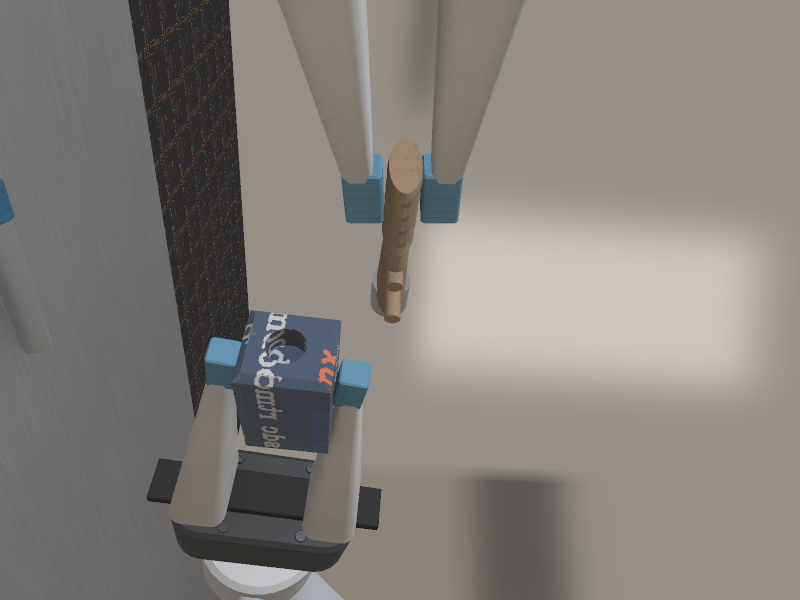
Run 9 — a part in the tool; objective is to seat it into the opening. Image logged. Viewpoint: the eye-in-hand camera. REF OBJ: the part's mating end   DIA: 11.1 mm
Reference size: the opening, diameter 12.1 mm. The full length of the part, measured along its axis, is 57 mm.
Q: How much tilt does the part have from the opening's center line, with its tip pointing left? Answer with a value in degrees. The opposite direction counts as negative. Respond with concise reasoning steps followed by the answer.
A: Tip at (388,302)
50 mm back along its center line: (403,187)
If it were straight, that would be at (409,177)
The difference has a component of 6.9 px left
At about 4.22 px/mm, that's 6.9 / 4.22 = 1.6 mm
Its rear end leans asin(1.6 / 50) = 2° that way, so its tip points right
Answer: -2
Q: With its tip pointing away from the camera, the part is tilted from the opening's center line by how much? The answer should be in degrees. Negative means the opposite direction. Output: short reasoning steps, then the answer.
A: If it were straight, the part would be seen about 37° from end-on
It's seen about 33° from end-on
Its rear end leans 37 - 33 = 4° closer to the camera, so its tip points farther from the camera
Answer: 4
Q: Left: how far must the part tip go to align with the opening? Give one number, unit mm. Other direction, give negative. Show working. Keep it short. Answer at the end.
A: Tip at (388,302), opening at (286,345)
Gap along the axis ≈ 3.1 mm
Pushed straight in, it lands at (387,308)
Its miss has a component of 98.7 px right
Scale that way ≈ 3.35 px/mm
Offset = 98.7 / 3.35 = 29.5 mm
Answer: 29.5
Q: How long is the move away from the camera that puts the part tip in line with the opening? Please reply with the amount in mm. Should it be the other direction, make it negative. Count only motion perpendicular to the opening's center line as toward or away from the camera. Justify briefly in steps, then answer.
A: Tip at (388,302), opening at (286,345)
Gap along the axis ≈ 3.1 mm
Pushed straight in, it lands at (387,308)
Its miss has a component of 42.1 px farther from the camera
Scale that way ≈ 2.75 px/mm
Offset = 42.1 / 2.75 = 15.3 mm
Answer: -15.3
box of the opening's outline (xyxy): [264, 328, 307, 363]
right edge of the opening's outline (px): (307,346)
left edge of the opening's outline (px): (264,344)
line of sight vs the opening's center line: 33°
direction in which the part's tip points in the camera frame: [-0.09, 0.54, 0.84]
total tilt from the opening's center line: 5°
